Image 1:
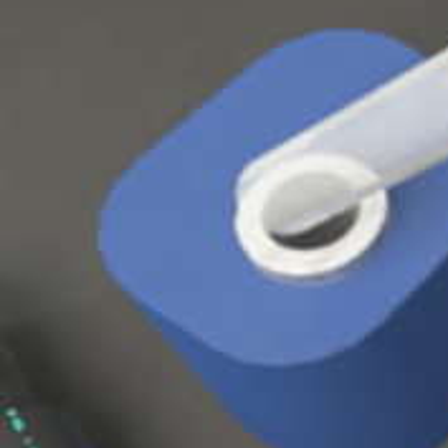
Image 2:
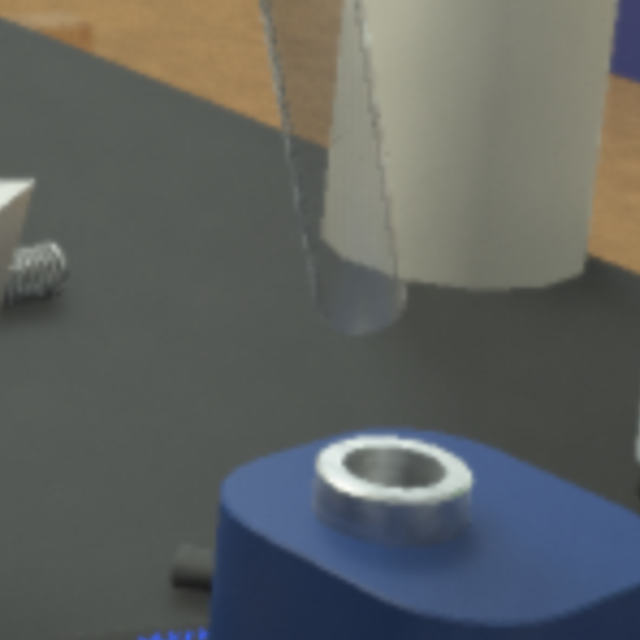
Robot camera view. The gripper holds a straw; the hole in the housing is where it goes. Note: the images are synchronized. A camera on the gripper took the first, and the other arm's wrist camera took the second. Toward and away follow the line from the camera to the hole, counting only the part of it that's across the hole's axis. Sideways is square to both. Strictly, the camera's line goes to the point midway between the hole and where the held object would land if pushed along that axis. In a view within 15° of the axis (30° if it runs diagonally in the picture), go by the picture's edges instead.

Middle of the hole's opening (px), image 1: (311, 210)
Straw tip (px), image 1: (283, 193)
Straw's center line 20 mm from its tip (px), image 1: (370, 146)
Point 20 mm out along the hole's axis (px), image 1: (275, 137)
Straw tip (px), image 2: (359, 298)
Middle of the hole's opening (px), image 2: (394, 466)
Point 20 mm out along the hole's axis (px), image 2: (415, 266)
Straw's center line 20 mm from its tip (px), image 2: (336, 153)
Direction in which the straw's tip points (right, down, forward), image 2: [0.13, 0.72, 0.68]
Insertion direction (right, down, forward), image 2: [-0.09, 0.97, 0.21]
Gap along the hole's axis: 16.4 mm
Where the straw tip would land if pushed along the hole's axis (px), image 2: (343, 462)
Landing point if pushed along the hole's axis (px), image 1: (312, 249)
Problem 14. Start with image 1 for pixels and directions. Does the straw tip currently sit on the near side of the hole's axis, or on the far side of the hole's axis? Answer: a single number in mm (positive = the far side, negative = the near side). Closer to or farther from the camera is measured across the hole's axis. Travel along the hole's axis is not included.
-4.6
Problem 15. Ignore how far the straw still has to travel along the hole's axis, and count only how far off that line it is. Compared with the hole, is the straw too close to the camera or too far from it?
Too close
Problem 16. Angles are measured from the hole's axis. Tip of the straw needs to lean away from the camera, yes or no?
No
